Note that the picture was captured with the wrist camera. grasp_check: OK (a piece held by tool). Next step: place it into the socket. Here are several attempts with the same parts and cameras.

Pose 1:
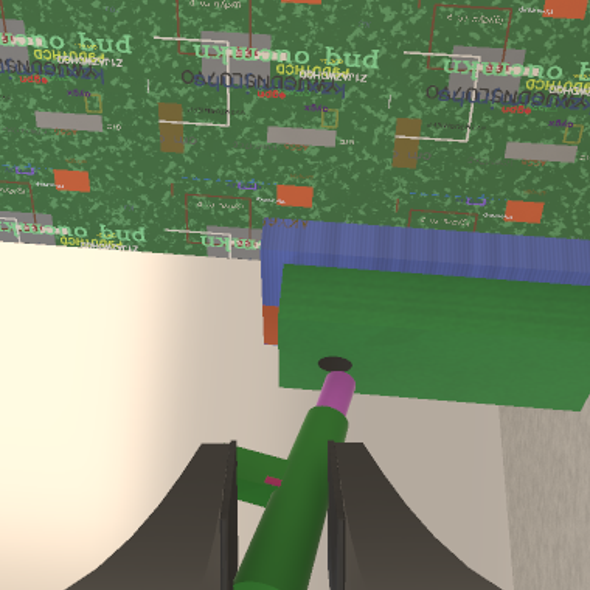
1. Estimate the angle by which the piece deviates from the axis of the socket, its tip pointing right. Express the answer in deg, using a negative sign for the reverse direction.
11

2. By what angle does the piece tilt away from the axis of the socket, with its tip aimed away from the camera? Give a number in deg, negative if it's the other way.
15

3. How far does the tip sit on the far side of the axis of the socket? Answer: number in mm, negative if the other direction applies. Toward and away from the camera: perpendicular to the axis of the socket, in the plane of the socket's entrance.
-0.4

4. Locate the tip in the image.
[341, 381]

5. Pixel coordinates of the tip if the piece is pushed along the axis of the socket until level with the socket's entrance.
[342, 363]

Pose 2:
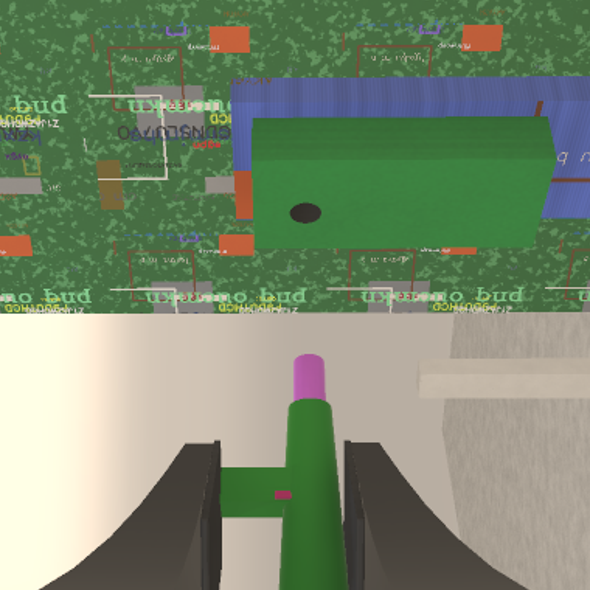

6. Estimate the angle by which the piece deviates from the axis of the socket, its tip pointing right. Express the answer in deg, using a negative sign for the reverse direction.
0

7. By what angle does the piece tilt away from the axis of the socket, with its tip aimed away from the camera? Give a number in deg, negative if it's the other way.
0

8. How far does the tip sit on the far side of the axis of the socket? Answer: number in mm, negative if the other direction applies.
0.0

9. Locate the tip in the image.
[308, 362]

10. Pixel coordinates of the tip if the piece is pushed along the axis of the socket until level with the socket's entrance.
[305, 213]

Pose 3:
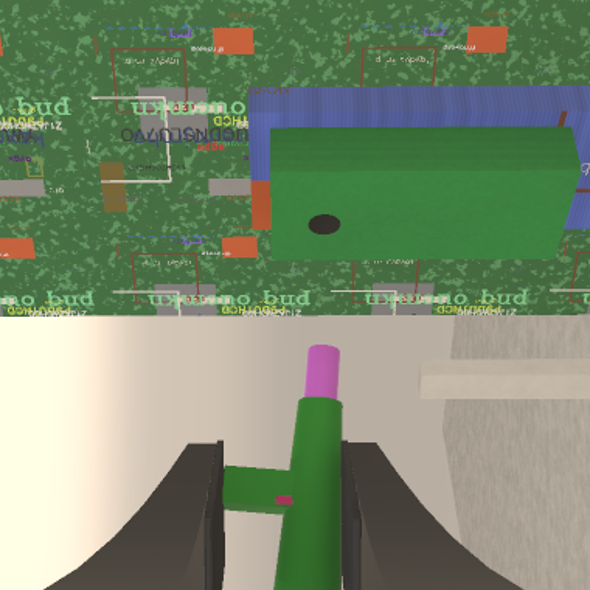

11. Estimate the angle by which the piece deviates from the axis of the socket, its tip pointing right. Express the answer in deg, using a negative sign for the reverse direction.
6

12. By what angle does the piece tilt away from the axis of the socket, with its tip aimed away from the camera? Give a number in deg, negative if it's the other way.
-13

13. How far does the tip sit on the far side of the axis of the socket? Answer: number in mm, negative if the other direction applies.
-3.2

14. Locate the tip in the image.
[324, 350]

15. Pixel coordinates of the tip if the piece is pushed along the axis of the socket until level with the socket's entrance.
[319, 209]
